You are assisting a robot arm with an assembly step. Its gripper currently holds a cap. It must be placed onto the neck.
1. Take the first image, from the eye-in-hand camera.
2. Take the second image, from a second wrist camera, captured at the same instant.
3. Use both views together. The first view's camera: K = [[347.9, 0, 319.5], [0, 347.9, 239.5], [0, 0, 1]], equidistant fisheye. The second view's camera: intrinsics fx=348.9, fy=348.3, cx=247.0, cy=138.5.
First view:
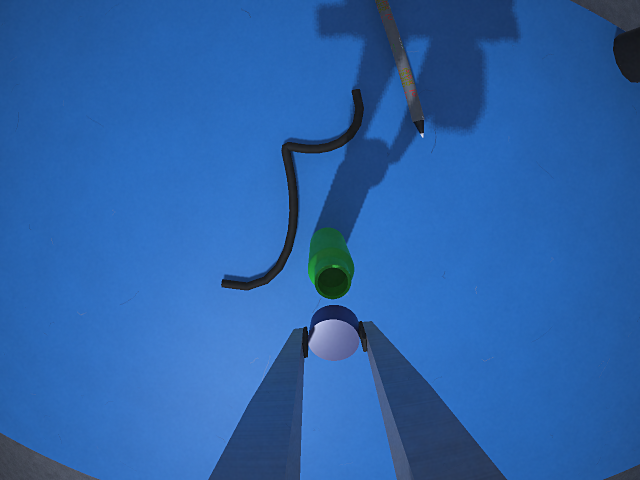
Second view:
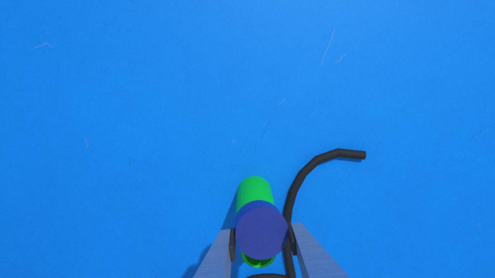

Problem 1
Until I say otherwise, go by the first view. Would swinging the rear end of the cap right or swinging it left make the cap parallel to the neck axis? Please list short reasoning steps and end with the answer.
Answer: Leading end at (334, 325)
10 mm back along its center line: (333, 337)
If it were straight, that would be at (335, 334)
The difference has a component of 2.3 px left
At about 2.31 px/mm, that's 2.3 / 2.31 = 1.0 mm
Its rear end leans asin(1.0 / 10) = 6° that way, so its leading end points right
Answer: Right
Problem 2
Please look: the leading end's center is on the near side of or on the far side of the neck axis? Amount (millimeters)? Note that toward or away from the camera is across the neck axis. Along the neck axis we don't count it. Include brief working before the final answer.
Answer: The first view: leading end at (334, 325), neck at (332, 282)
The second view: leading end at (258, 224), neck at (258, 252)
Let g be the gap along the axis, d the offset away from the first view's camera, and s the offset to the right in the first view
s ≈ -1.6 mm
In the first view it looks 19.8 mm out along the axis: 0.32 g + 0.95 d + 0.02 s = 19.8
In the second view it looks -11.9 mm out along the axis: 0.49 g - 0.87 d + 0.04 s = -11.9
Solving: g = 8.1 mm, d = 18.2 mm
Answer: Far side, 18.2 mm
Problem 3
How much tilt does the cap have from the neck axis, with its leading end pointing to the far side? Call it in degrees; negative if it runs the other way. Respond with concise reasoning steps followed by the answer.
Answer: Leading end at (334, 325)
10 mm back along its center line: (333, 337)
If it were straight, that would be at (335, 334)
The difference has a component of 2.6 px to the far side
At about 2.02 px/mm, that's 2.6 / 2.02 = 1.3 mm
Its rear end leans asin(1.3 / 10) = 7° that way, so its leading end points to the near side
Answer: -7
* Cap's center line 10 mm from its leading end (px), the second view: (261, 231)
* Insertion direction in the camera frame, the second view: [-0.01, -0.20, 0.98]
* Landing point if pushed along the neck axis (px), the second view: (257, 216)
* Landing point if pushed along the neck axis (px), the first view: (333, 318)
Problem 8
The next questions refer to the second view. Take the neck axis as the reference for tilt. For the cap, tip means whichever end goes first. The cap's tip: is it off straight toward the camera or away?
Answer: Away, by 8°.
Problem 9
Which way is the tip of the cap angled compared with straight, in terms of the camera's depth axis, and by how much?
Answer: Away from the camera, 8°
